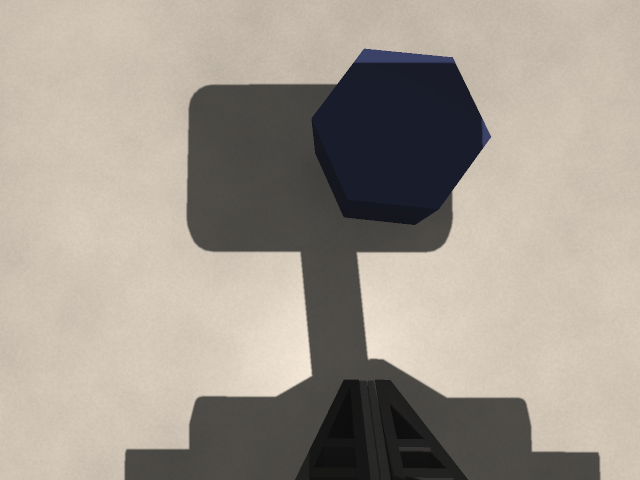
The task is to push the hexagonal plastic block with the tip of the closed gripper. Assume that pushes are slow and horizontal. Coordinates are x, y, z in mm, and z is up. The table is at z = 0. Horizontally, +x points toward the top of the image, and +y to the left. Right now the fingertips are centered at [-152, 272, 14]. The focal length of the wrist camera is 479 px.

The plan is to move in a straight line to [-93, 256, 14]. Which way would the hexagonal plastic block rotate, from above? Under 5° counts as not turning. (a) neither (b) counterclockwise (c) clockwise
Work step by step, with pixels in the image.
The push goes from [366, 407] to [423, 190].
In the image, it goes mostly up.
The center of mass is at [392, 146].
The push's line passes right of the center of mass.
Pushing up, right of the center of mass, turns it counterclockwise.
Answer: b

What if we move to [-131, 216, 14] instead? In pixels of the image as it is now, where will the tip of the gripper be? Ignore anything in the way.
[572, 327]

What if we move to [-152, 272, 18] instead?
[367, 411]

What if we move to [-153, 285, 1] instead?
[321, 397]
